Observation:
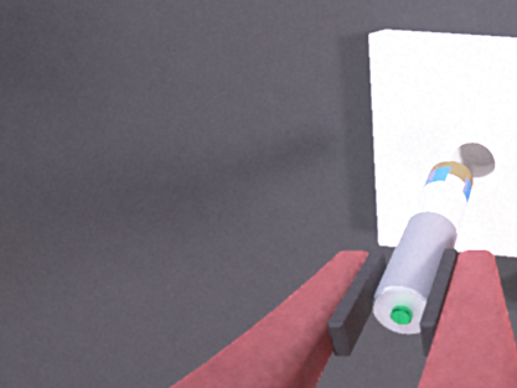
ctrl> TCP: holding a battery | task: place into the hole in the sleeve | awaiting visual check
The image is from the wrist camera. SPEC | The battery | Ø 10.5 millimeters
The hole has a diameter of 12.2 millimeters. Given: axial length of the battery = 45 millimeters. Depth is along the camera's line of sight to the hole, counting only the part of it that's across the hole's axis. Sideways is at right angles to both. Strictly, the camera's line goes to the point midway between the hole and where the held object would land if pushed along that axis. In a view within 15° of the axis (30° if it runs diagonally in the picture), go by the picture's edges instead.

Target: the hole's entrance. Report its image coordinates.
x=473, y=164
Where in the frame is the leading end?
x=451, y=179
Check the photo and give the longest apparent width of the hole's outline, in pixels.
47
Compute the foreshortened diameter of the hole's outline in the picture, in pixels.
44
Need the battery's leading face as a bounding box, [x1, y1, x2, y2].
[429, 160, 472, 198]
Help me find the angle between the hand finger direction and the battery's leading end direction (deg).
9
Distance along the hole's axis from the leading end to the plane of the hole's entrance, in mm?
19.4 mm
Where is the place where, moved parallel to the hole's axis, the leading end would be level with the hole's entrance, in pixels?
x=463, y=155
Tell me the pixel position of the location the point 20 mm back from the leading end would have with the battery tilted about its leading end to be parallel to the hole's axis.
x=433, y=213
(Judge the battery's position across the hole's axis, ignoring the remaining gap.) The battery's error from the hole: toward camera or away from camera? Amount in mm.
Toward camera, 1.0 mm.
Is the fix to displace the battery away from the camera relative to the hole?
Yes
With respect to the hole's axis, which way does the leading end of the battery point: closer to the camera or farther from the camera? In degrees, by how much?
10 degrees closer
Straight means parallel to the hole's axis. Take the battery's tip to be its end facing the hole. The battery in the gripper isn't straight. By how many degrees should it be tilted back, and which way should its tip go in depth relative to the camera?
10°, tip away from the camera
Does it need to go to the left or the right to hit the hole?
right
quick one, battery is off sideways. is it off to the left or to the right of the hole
to the left
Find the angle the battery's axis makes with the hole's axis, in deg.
10
